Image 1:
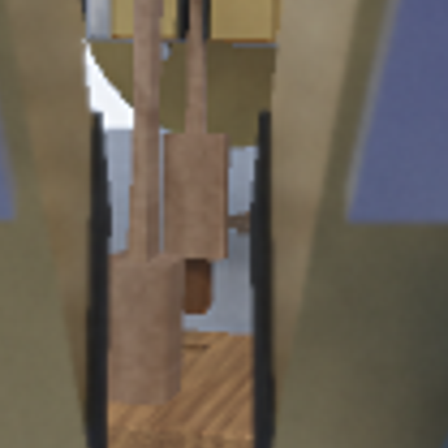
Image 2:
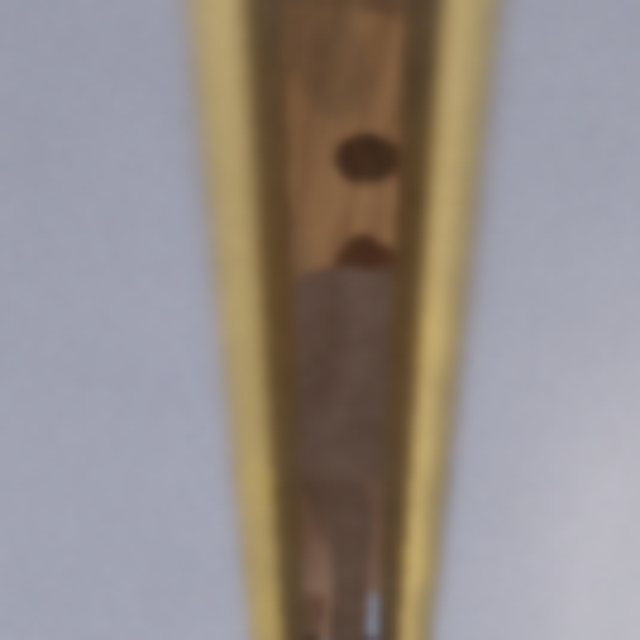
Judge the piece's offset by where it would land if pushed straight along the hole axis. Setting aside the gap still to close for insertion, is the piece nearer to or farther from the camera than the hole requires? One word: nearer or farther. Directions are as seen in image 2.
farther
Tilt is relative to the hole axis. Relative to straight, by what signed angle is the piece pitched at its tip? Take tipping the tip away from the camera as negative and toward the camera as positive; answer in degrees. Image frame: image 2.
-7°
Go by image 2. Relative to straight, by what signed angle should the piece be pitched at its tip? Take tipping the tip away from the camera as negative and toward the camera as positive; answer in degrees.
+7°
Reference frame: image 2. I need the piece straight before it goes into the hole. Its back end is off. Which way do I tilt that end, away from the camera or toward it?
Away from the camera.
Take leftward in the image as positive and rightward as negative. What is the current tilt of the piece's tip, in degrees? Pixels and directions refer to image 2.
-2°
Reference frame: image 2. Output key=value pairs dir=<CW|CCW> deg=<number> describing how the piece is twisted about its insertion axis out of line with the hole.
dir=CCW deg=9
